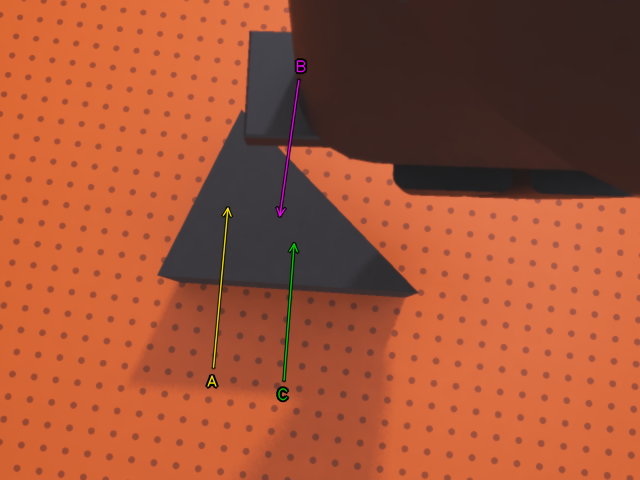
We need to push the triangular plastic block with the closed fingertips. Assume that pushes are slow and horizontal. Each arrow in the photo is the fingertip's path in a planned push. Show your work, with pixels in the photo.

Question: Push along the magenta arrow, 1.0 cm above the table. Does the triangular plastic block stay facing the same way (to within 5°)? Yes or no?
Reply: Center of mass: (275, 231)
Path: (298, 79) to (279, 215)
The line of the push goes through the center of mass.
The fingertip meets that side 39° from head-on, so it slides along it, and the force ends up right of the center of mass.
That turns it counterclockwise.
Answer: No
